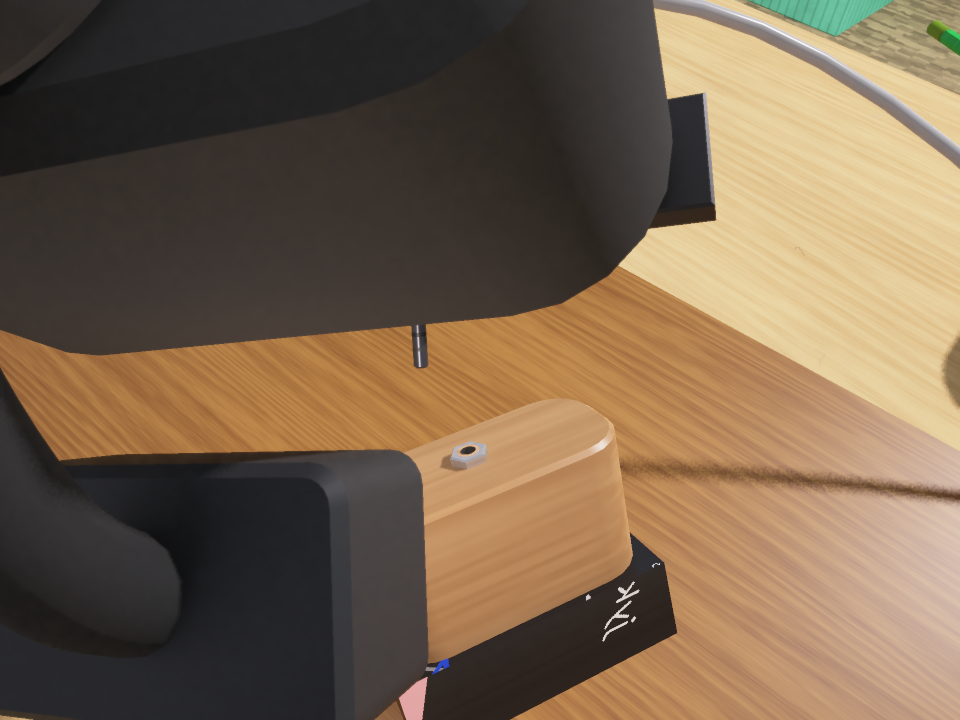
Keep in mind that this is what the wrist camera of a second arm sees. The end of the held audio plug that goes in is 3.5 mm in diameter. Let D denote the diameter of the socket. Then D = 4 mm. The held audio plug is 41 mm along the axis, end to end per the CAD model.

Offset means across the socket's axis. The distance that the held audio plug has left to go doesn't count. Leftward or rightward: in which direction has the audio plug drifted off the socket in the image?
Leftward
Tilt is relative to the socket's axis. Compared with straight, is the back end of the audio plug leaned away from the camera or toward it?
Away from the camera
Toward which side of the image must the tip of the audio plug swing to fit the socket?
Right
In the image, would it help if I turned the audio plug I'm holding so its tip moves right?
Yes
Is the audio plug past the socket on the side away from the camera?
Yes
